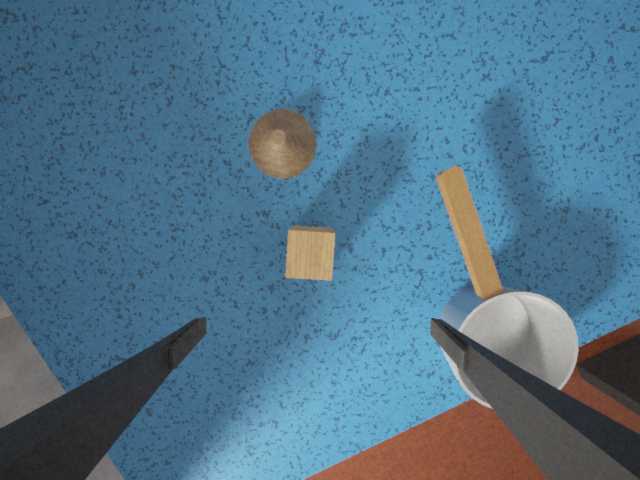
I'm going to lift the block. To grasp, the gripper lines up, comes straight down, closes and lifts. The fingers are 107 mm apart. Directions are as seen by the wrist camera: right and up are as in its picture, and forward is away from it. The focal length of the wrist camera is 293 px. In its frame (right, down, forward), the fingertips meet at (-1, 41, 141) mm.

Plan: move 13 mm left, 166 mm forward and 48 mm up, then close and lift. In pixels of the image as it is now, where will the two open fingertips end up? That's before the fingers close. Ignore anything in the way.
(255, 232) and (358, 233)

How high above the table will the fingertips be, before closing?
52 mm

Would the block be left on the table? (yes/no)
no

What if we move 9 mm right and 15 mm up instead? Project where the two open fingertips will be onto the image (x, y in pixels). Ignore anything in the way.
(224, 294) and (447, 295)

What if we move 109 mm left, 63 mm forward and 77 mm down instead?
(84, 410) and (238, 410)
